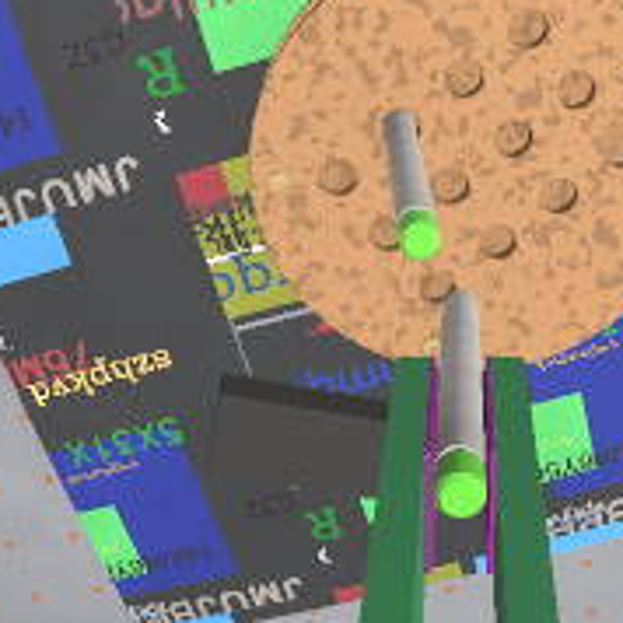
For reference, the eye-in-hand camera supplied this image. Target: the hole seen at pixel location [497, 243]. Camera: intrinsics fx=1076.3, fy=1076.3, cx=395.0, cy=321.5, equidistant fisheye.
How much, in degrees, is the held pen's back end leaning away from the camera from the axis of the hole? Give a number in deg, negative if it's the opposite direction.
-8.0
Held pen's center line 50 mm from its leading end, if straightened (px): (486, 400)
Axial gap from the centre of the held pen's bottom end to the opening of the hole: 42.6 mm
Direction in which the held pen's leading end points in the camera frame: [0.06, -0.35, 0.93]
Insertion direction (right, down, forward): [-0.05, -0.45, 0.89]
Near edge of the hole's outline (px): (492, 227)
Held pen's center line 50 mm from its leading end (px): (460, 374)
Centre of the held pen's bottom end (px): (460, 289)

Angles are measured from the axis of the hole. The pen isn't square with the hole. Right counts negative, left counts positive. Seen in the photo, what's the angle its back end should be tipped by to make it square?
-3.8°
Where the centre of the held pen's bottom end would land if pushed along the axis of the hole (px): (444, 221)

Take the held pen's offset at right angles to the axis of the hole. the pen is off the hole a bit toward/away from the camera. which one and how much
toward, 10.6 mm
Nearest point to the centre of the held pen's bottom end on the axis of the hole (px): (521, 313)
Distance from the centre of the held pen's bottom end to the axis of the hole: 16.2 mm
